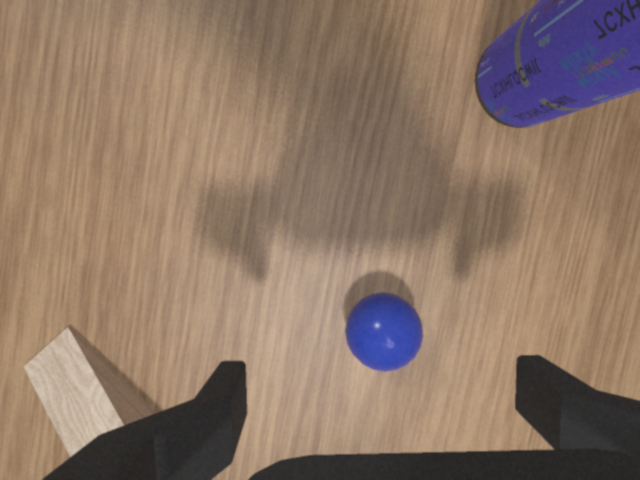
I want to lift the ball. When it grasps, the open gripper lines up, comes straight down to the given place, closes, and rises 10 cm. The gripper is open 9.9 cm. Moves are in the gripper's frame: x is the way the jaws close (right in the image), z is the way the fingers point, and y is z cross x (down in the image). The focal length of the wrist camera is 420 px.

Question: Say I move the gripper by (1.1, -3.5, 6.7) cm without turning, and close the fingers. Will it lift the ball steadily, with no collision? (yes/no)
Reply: no

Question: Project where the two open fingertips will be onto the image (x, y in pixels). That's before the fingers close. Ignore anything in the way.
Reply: (286, 264) and (476, 261)

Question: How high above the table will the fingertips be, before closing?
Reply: 2.5 cm
